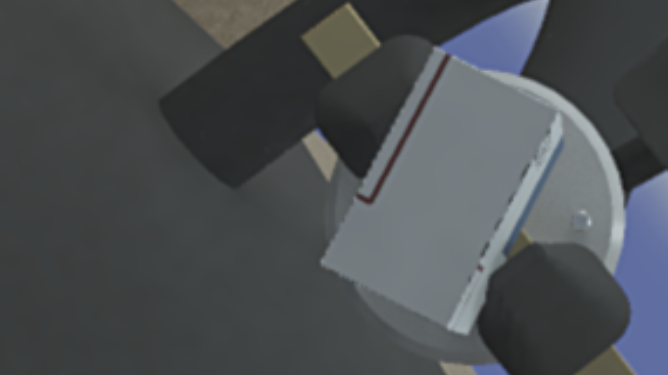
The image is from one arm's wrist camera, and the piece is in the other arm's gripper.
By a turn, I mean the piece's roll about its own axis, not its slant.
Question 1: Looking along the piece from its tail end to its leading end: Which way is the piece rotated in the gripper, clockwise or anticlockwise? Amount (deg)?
clockwise, 25°
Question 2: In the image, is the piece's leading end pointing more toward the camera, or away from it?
toward
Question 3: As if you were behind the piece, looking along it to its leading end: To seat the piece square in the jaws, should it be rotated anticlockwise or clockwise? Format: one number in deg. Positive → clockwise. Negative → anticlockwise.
-25
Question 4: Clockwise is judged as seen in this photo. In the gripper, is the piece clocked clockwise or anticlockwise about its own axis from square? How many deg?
anticlockwise, 25°
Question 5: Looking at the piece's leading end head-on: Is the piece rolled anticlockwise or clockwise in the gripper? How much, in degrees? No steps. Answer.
anticlockwise, 25°
